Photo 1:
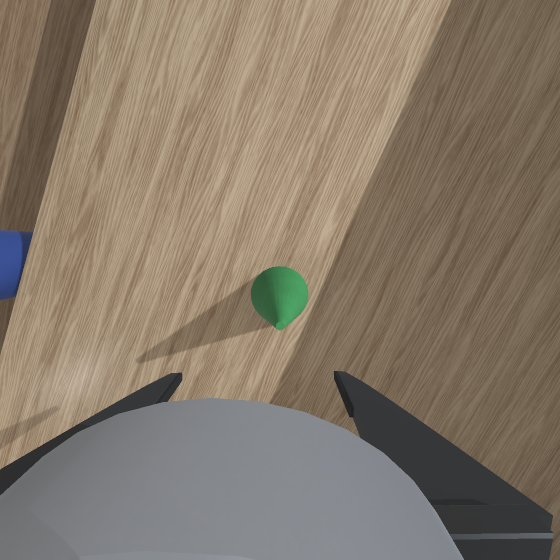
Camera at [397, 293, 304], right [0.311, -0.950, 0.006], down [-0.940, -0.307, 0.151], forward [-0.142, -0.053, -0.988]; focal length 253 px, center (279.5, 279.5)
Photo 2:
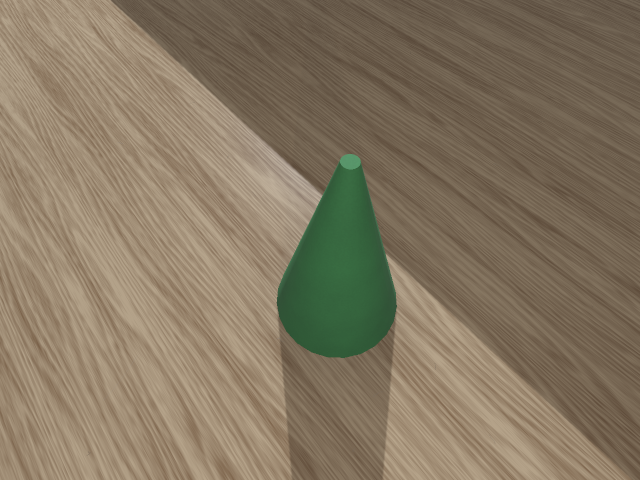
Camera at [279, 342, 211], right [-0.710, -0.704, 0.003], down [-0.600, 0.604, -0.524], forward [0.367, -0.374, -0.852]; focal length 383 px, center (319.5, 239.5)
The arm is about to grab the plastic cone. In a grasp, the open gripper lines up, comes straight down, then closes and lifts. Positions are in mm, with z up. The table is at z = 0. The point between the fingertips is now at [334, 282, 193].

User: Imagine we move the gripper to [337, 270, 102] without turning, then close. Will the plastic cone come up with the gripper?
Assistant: Yes.
